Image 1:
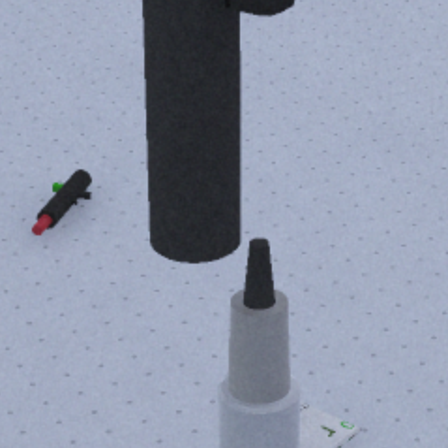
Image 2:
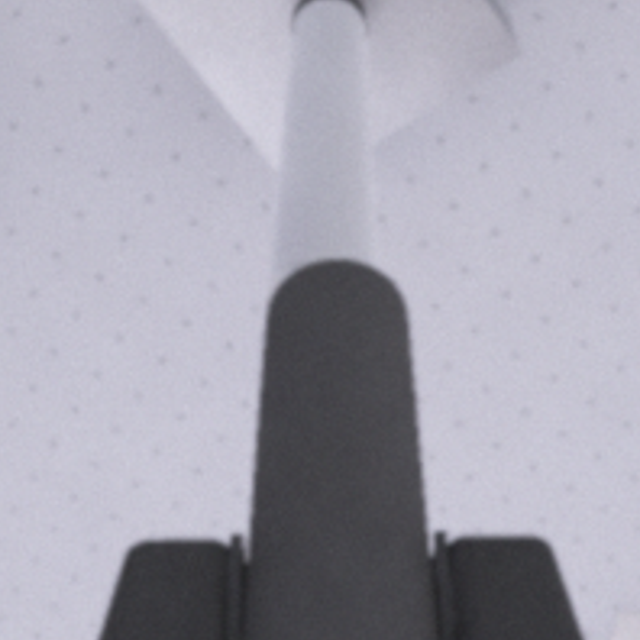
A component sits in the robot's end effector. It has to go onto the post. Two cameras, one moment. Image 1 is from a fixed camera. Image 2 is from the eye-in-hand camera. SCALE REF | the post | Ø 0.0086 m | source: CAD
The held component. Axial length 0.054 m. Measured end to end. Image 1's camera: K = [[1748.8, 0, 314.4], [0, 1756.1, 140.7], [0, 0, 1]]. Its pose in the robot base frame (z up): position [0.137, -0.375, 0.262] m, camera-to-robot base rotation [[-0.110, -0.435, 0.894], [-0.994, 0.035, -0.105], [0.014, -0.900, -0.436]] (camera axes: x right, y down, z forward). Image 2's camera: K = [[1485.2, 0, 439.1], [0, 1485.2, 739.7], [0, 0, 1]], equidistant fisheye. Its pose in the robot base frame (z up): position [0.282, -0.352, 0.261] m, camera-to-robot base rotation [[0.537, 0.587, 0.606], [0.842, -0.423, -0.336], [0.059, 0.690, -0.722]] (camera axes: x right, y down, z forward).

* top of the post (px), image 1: (259, 242)
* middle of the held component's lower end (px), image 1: (195, 241)
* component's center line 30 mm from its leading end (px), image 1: (191, 14)
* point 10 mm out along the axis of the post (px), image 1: (259, 174)
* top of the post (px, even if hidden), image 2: (322, 424)
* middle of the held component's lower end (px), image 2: (337, 320)
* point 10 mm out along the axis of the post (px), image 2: (321, 488)
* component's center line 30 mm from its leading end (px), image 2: (338, 544)
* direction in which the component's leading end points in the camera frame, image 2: [-0.06, -0.69, 0.72]
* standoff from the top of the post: 6.3 mm
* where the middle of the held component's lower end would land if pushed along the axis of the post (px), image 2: (337, 286)
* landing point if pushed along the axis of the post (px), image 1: (196, 285)
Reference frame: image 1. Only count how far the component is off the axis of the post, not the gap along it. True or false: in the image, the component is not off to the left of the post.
False
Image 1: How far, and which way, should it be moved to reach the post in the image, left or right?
8.1 mm right
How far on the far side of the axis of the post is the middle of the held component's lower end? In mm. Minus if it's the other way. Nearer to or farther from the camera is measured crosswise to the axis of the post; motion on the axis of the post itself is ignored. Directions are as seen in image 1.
-10.8
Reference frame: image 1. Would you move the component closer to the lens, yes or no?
No
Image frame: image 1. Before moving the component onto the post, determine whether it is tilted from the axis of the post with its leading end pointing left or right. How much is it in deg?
0 degrees
